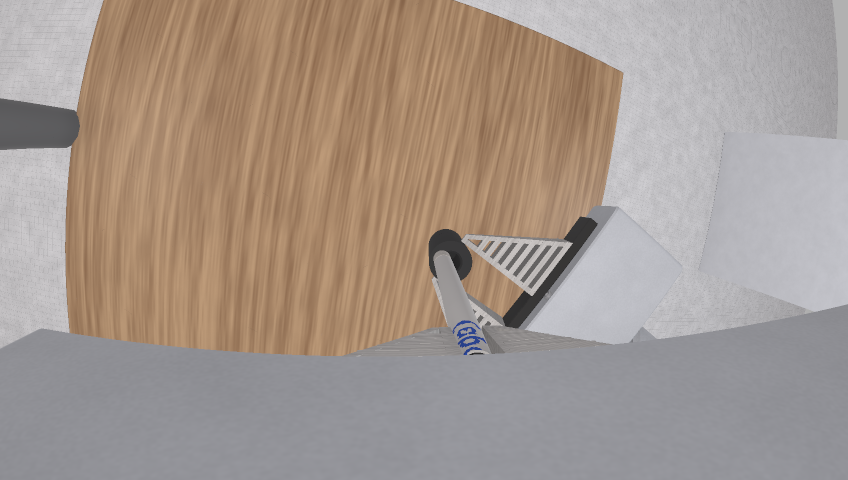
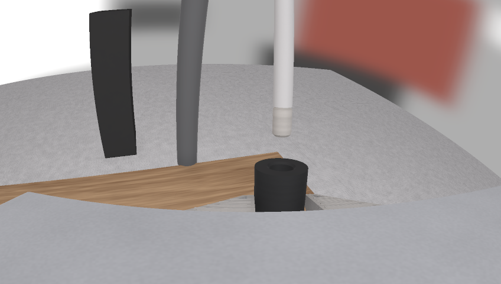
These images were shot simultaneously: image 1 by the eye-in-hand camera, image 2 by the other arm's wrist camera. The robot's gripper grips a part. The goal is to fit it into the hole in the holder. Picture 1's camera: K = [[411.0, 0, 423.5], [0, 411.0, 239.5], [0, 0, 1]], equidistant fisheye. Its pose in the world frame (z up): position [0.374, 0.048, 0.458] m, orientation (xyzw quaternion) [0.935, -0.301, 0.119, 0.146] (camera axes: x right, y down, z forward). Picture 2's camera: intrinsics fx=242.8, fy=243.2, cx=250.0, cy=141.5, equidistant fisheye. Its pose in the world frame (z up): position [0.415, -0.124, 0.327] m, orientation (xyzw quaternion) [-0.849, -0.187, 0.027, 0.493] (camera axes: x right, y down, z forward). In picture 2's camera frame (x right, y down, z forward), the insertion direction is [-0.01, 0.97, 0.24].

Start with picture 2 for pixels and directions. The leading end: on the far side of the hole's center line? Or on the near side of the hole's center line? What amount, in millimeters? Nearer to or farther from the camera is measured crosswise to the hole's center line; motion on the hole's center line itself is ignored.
Far side, 6.6 mm

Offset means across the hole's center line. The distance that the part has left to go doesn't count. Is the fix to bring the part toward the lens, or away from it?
Toward the lens, 6.6 mm.

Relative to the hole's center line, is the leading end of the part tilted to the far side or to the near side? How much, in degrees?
Far side, 2 degrees

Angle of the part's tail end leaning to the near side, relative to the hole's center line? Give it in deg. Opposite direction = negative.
2

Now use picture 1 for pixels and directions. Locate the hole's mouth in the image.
(450, 262)

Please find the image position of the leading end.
(441, 258)

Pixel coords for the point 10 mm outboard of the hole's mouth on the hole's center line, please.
(451, 266)

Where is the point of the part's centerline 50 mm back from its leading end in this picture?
(450, 286)

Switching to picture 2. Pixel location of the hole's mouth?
(281, 166)

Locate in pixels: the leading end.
(281, 135)

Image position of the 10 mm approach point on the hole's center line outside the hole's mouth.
(282, 142)

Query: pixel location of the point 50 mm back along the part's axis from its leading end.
(284, 17)

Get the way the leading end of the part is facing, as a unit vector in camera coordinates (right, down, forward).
[-0.01, 0.96, 0.27]

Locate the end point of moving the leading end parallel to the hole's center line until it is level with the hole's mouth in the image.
(280, 161)

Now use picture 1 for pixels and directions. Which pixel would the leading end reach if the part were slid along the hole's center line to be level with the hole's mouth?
(440, 254)

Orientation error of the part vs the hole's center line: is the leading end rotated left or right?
Left

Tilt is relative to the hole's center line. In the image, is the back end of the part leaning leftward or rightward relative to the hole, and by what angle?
Rightward, 2°

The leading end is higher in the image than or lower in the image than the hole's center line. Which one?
Higher

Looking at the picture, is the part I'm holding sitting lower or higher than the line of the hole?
higher

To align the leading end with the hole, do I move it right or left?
Right
